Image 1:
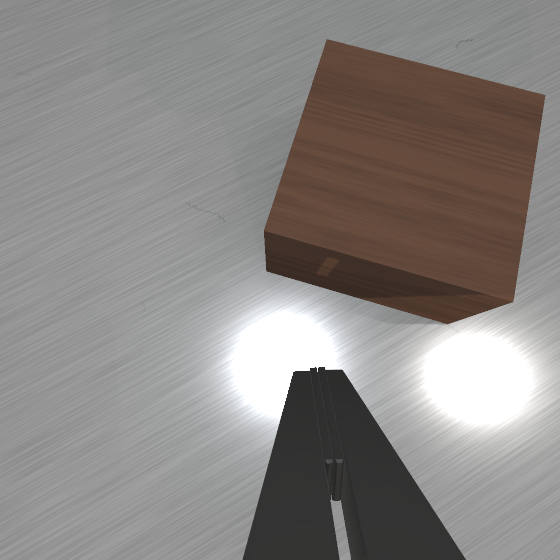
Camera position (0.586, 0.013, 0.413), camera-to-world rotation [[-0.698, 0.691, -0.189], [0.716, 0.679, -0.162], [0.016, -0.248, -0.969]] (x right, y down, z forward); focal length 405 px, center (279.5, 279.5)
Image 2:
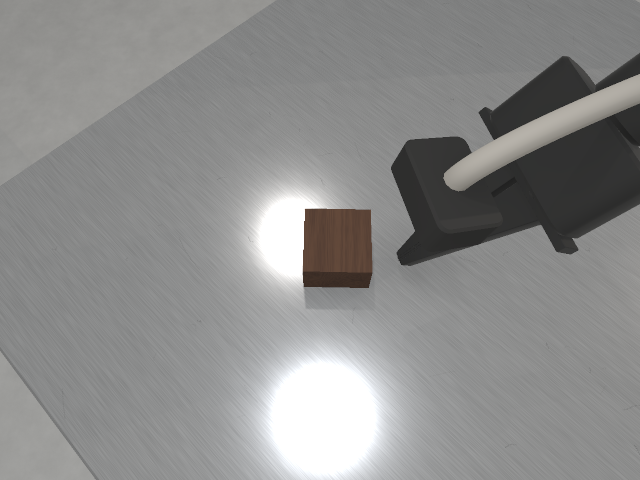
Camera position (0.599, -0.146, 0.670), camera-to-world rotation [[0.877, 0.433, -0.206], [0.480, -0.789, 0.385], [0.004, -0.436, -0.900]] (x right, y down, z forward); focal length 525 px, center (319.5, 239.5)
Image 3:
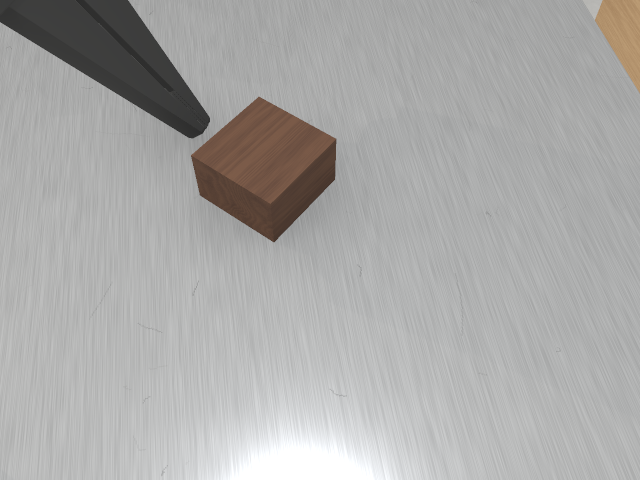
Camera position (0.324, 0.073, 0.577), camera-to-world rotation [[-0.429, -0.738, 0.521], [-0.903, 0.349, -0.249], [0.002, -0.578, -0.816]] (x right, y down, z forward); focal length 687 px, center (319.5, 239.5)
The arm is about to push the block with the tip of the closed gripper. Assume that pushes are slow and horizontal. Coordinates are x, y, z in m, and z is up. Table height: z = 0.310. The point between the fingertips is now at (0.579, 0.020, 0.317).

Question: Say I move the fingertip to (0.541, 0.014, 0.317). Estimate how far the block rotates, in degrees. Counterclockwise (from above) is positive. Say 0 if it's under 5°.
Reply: 19
